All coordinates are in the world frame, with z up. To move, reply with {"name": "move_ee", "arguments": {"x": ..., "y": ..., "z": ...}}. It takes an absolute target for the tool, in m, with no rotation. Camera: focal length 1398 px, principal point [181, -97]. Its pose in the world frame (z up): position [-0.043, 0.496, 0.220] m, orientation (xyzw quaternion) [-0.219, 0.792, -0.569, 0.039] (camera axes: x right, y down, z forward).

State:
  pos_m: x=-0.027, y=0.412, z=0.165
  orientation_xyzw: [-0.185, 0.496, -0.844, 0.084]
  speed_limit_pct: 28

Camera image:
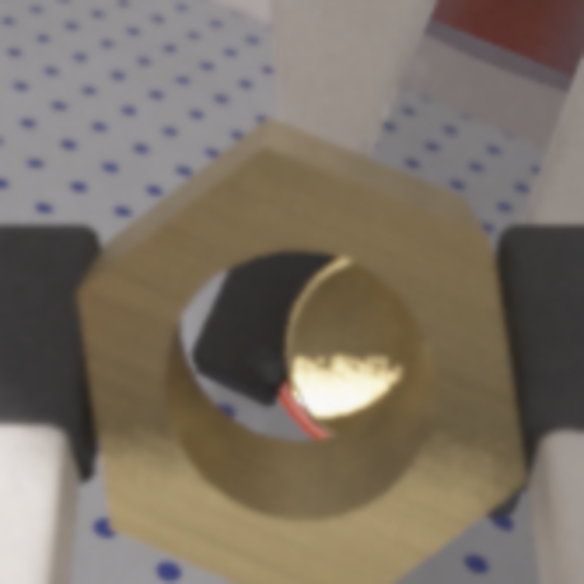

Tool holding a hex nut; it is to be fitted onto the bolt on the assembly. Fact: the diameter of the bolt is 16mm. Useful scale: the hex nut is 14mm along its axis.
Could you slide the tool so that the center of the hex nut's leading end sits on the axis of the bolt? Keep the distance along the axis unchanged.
{"name": "move_ee", "arguments": {"x": -0.034, "y": 0.411, "z": 0.165}}
